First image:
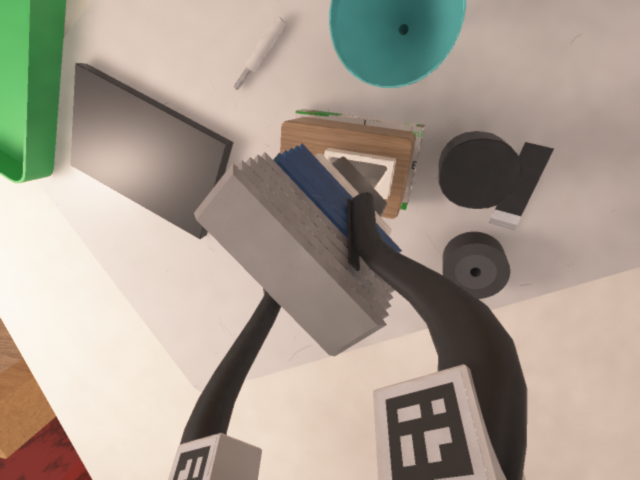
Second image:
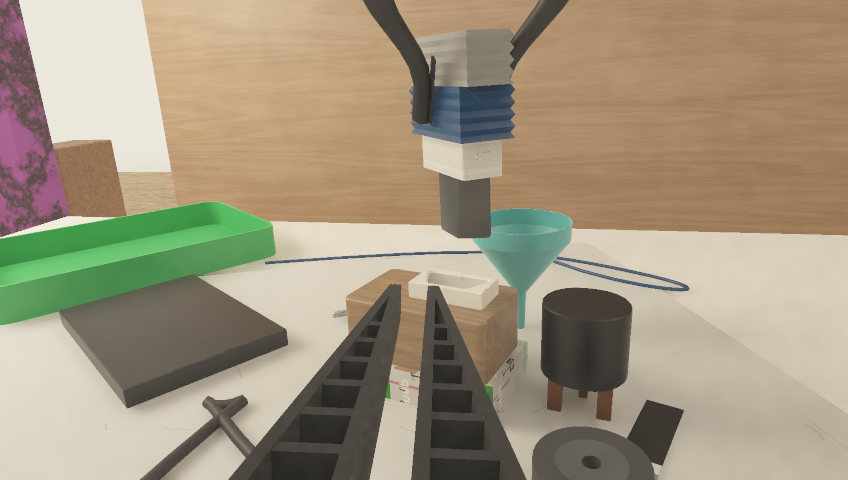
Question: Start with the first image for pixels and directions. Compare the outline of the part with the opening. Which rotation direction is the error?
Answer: Clockwise
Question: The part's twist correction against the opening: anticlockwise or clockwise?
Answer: The twist correction is anticlockwise.
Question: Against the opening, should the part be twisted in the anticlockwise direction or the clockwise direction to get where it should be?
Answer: anticlockwise
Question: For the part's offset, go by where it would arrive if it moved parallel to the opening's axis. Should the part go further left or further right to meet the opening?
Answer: left
